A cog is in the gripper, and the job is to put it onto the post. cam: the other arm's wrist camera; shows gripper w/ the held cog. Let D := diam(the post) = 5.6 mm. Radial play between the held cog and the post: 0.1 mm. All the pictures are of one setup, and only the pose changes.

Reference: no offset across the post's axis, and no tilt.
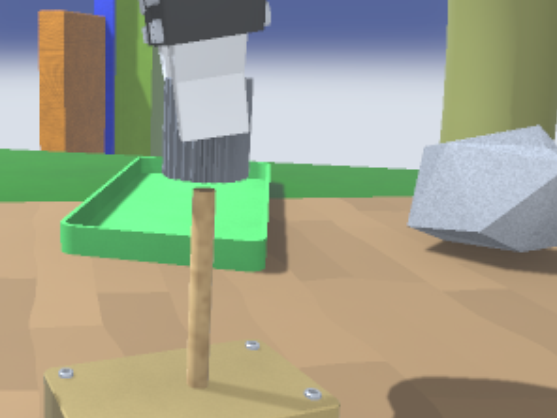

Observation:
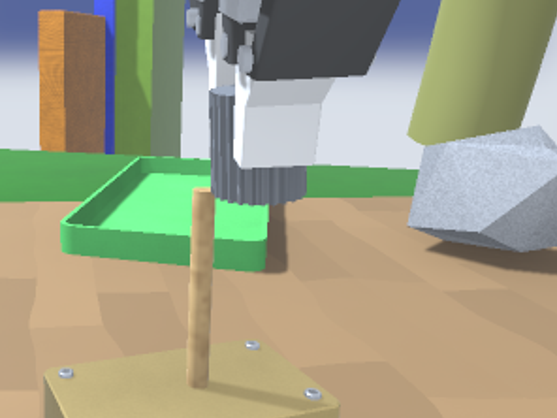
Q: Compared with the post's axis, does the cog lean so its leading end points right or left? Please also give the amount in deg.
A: right, 3°
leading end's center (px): (257, 191)
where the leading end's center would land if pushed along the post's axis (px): (257, 201)

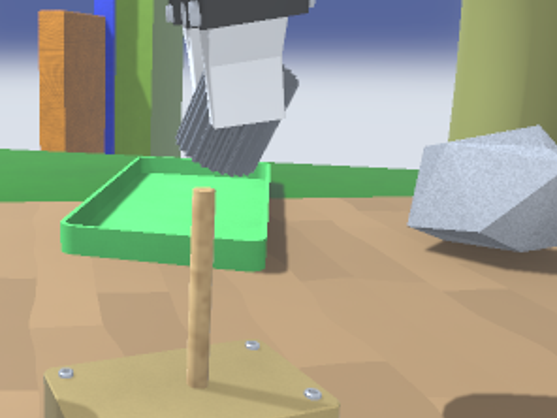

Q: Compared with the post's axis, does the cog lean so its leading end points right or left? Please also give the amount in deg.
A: left, 20°
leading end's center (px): (215, 151)
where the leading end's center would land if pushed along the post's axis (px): (214, 188)
